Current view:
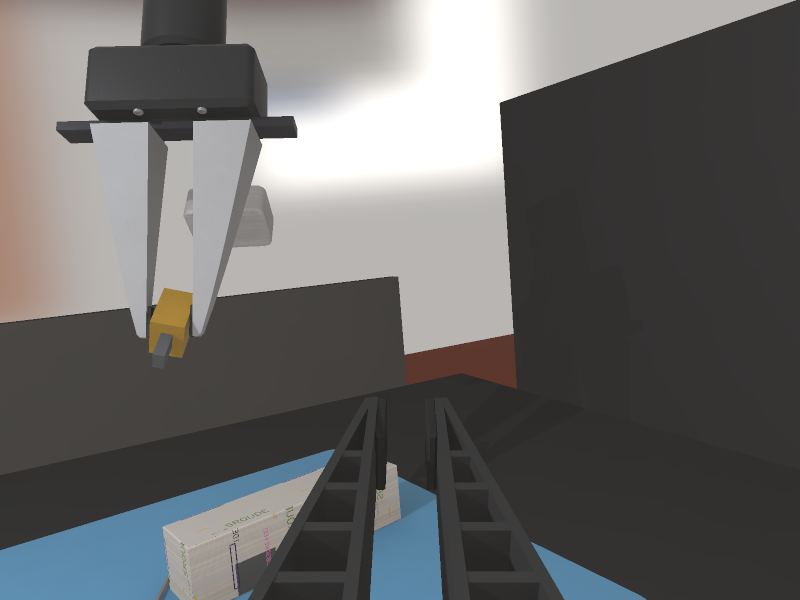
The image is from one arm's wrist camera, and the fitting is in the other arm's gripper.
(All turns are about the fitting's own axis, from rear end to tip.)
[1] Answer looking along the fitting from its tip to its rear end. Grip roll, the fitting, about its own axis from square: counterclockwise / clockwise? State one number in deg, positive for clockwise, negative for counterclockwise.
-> 17
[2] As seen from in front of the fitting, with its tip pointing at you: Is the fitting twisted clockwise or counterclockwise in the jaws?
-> clockwise
